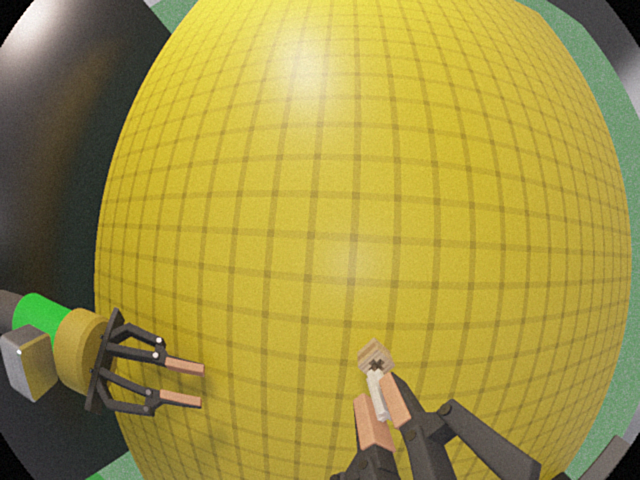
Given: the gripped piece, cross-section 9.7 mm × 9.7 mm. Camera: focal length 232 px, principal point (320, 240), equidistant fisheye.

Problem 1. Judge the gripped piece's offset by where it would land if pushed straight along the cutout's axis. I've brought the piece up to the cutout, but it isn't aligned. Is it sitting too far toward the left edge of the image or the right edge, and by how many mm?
The left edge, 2.6 mm
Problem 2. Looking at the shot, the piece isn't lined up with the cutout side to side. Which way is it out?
Left
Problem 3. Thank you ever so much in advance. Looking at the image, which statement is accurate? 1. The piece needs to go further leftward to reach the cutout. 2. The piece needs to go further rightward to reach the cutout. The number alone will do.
2
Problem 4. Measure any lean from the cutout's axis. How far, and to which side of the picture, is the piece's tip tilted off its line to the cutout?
5° to the left
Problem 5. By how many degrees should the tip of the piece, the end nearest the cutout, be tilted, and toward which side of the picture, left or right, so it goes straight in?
5° to the right
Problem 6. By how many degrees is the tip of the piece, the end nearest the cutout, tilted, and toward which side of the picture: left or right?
5° to the left
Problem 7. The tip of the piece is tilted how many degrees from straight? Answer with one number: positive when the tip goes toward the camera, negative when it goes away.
+9°
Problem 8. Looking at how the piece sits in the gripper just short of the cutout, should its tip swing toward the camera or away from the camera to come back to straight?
Its tip should swing 9° away from the camera.
